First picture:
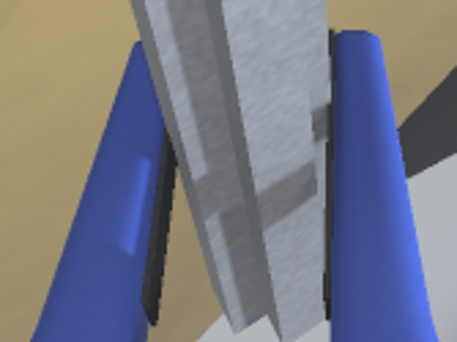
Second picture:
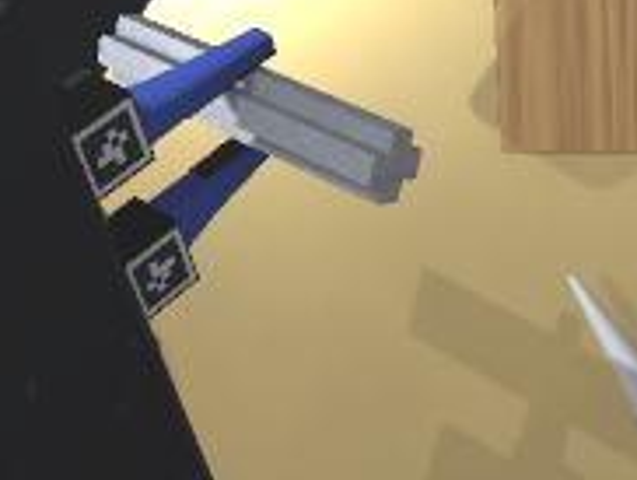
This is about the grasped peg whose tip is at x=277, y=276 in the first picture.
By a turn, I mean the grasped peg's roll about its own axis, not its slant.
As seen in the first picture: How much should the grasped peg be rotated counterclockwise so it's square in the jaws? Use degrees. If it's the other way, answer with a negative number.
-31

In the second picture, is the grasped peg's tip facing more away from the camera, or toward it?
Toward

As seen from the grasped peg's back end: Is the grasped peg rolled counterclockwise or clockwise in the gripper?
Counterclockwise
